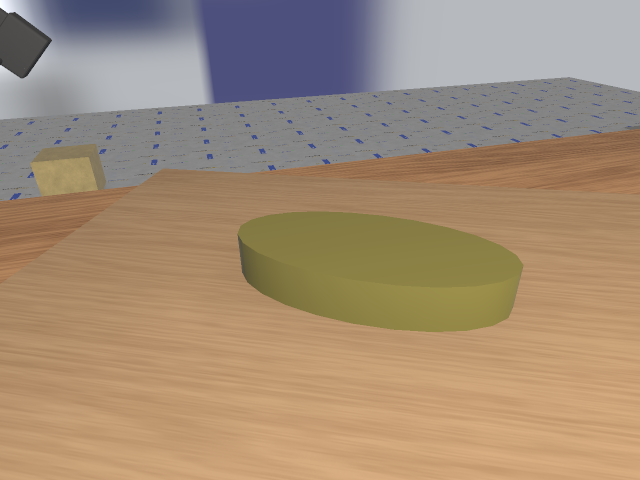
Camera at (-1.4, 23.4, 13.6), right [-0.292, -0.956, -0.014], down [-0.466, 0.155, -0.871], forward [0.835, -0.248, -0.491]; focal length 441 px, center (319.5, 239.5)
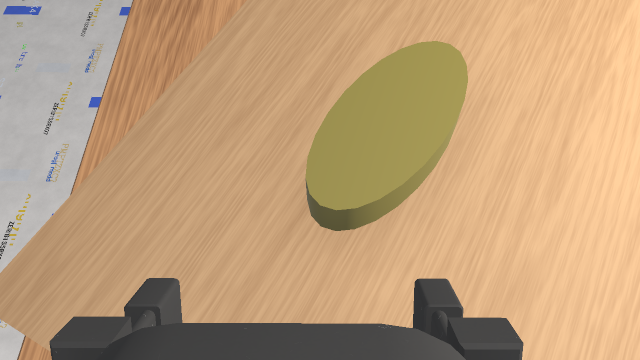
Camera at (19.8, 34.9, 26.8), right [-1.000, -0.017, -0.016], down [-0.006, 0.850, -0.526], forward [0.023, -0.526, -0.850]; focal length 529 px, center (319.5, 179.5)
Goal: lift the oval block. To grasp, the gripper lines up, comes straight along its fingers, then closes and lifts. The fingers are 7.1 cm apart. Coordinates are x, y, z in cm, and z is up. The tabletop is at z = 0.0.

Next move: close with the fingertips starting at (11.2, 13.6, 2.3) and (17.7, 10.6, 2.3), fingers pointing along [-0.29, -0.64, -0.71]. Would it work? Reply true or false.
true
